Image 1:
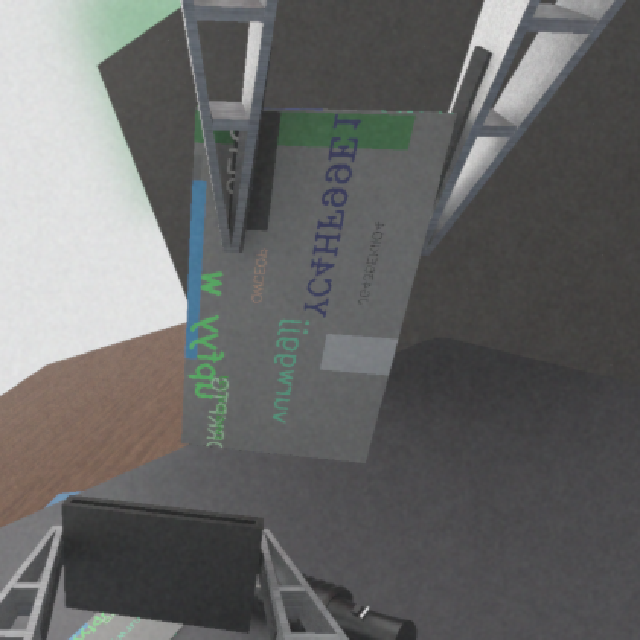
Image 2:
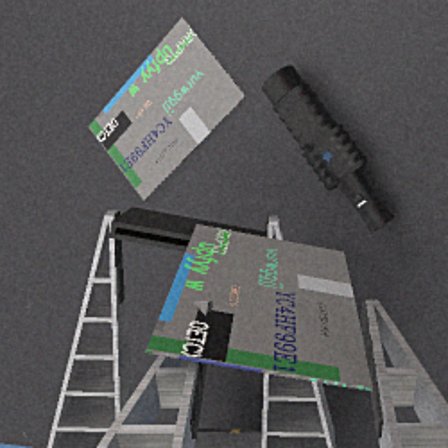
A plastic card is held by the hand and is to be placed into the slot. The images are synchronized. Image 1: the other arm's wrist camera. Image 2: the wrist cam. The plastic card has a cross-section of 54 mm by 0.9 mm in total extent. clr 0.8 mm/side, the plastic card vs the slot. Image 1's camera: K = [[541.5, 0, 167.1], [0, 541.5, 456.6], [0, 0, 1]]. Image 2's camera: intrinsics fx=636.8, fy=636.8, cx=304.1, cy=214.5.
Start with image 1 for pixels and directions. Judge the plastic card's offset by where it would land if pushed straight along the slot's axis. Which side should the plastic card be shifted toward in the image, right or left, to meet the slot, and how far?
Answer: Left, 31 mm
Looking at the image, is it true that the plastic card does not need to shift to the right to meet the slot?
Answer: Yes
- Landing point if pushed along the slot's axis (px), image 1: [264, 505]
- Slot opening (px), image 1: [162, 511]
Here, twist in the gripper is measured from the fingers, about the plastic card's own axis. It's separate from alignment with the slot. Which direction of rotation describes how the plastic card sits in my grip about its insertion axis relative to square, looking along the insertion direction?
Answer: Clockwise
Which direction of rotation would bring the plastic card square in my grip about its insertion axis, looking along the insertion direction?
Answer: Counterclockwise
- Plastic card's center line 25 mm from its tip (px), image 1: [282, 375]
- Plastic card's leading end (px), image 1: [271, 452]
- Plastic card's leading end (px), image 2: [270, 239]
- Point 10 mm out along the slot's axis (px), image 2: [184, 249]
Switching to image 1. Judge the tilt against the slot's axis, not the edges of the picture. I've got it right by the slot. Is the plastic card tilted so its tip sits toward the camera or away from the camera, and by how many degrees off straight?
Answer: Tip away from the camera, 10°
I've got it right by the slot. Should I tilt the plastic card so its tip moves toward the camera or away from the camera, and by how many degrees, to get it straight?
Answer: Tip toward the camera, 10°
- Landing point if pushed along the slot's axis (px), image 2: [270, 230]
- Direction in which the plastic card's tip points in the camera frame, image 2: [-0.03, -0.32, 0.95]
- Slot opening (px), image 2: [188, 243]
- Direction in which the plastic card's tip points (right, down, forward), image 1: [-0.02, 0.84, 0.54]
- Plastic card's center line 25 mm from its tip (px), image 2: [268, 266]
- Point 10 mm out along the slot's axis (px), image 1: [163, 480]
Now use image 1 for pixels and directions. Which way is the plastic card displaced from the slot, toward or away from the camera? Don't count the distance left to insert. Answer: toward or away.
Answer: away
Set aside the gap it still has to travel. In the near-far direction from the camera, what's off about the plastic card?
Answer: It's too far from the camera.
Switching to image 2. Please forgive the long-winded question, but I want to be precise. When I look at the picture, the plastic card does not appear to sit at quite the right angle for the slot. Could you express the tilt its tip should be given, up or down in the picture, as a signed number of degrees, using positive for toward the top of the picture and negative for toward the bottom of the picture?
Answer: -10°
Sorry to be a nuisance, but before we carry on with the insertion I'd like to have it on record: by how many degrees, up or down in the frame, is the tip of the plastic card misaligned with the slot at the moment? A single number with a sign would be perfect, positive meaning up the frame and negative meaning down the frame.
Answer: +10°
